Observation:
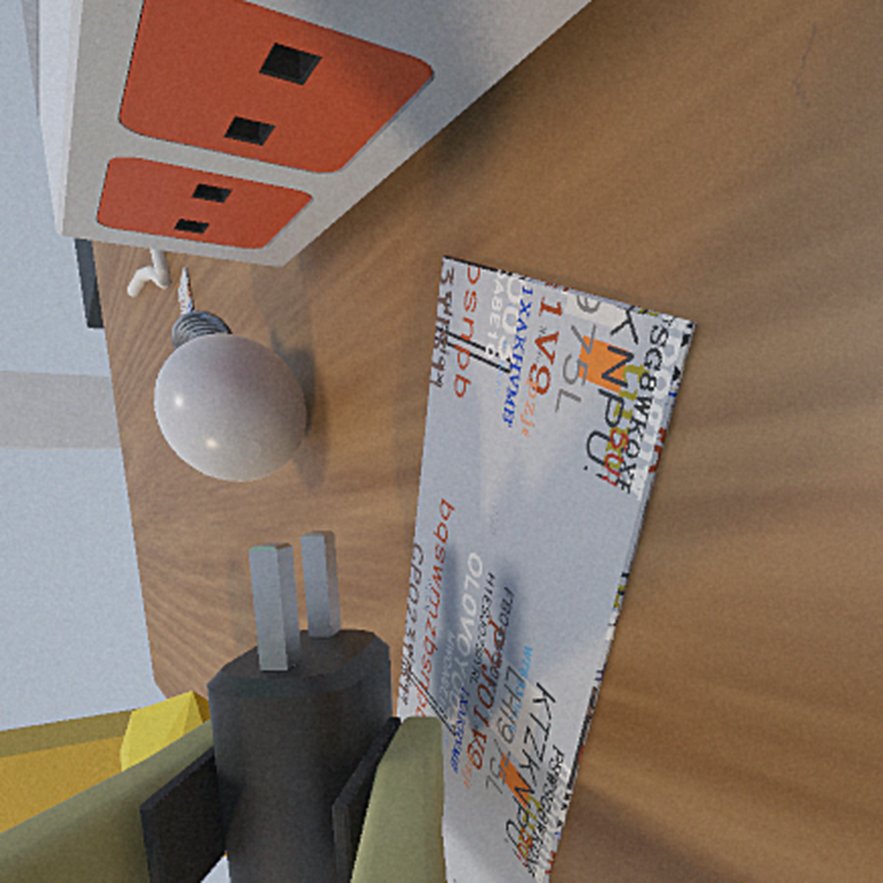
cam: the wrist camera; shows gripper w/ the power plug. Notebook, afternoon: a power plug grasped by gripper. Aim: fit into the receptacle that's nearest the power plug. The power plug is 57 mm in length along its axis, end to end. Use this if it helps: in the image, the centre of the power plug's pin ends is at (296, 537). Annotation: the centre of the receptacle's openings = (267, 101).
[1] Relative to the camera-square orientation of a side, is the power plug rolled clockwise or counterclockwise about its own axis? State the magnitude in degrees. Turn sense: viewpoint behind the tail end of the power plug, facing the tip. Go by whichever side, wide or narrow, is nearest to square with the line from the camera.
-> 19° counterclockwise
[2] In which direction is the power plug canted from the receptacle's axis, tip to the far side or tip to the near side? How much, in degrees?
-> 0°
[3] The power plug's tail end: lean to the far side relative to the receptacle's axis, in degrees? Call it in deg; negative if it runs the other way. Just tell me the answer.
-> 0
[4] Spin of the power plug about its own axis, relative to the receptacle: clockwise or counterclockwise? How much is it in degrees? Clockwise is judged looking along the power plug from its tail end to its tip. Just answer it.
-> 35° counterclockwise
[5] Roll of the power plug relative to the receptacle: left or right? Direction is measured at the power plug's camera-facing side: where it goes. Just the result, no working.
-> Left
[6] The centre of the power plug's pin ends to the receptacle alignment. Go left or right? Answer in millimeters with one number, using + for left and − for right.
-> -1
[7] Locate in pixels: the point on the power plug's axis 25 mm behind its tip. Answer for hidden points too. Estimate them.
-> (308, 687)
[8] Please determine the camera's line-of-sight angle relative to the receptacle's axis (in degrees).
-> 67
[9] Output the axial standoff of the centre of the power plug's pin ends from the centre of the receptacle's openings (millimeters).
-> 61
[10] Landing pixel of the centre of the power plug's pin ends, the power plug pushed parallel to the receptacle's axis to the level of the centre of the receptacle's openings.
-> (260, 98)
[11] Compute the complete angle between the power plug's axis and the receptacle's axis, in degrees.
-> 0
